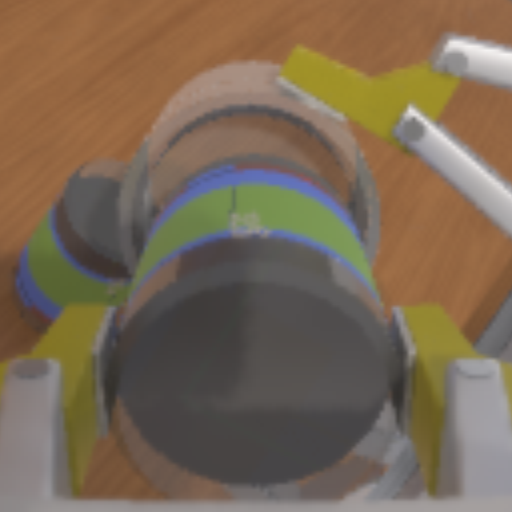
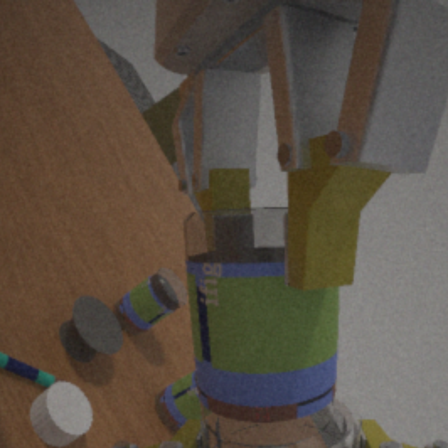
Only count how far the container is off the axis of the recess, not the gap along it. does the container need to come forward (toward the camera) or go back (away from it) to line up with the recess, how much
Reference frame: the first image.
forward, 5.1 mm
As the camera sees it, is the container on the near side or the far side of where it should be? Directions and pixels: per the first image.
the far side
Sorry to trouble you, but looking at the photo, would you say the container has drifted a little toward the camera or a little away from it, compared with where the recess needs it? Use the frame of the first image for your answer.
away
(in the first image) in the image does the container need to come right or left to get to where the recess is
left
